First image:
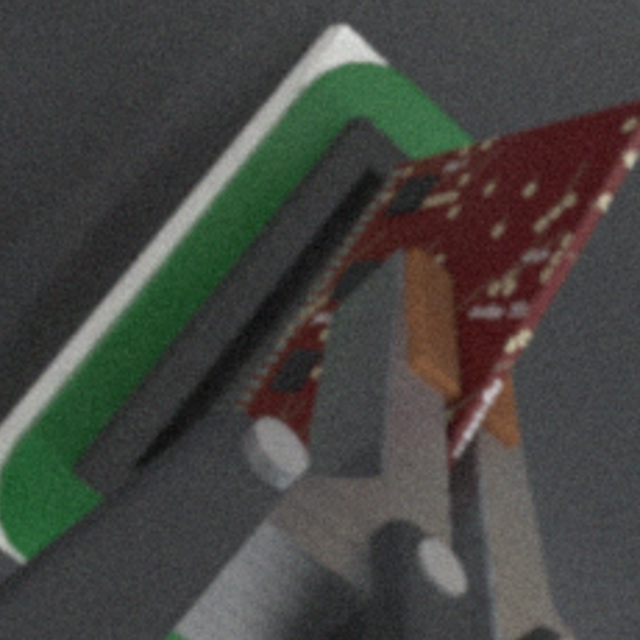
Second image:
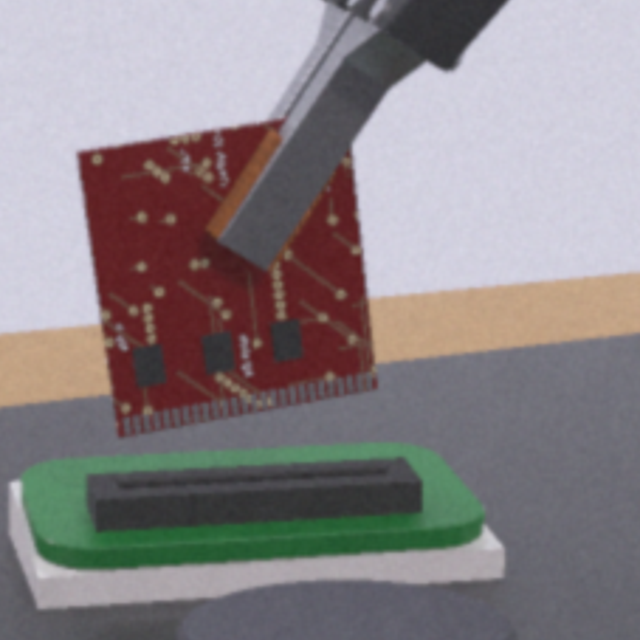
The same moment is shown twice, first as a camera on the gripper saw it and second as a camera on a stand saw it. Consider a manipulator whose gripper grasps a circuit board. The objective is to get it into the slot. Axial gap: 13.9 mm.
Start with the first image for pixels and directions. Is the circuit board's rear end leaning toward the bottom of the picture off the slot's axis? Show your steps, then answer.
Leading end at (298, 319)
50 mm back along its center line: (494, 311)
If it were straight, that would be at (449, 358)
The difference has a component of 57.6 px toward the top of the picture
At about 10.01 px/mm, that's 57.6 / 10.01 = 5.8 mm
Its rear end leans asin(5.8 / 50) = 7° that way, so its leading end points toward the bottom of the picture
Final answer: No
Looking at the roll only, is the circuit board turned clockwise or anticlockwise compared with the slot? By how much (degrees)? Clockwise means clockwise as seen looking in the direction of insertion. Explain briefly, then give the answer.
Across its leading end, its midline runs from (188, 482) to (397, 171)
Matched to the slot, that would run from (184, 479) to (401, 174)
So it's rolled about 2° anticlockwise
Final answer: Anticlockwise, 2°
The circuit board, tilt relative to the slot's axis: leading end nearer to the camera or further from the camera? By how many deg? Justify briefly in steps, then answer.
If it were straight, the circuit board would be seen about 18° from end-on
It's seen about 23° from end-on
Its rear end leans 23 - 18 = 5° further from the camera, so its leading end points nearer to the camera
Final answer: Nearer, 5°
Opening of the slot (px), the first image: (264, 320)
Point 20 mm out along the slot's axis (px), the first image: (306, 332)
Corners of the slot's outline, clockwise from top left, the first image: (369, 166), (387, 183), (153, 484), (132, 468)
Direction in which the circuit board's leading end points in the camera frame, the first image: [-0.47, 0.07, 0.88]
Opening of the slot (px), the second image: (254, 477)
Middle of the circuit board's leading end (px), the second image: (249, 412)
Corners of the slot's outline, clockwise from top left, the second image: (116, 481), (385, 467), (390, 473), (119, 488)
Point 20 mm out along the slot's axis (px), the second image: (256, 383)
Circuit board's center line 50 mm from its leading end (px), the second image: (218, 169)
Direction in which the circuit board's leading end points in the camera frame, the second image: [0.11, 0.94, 0.31]
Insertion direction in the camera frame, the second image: [-0.02, 0.95, 0.31]
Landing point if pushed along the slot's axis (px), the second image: (247, 478)
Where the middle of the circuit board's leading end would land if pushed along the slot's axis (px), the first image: (270, 311)
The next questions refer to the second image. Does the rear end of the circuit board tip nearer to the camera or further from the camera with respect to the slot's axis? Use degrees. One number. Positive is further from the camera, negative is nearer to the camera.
0
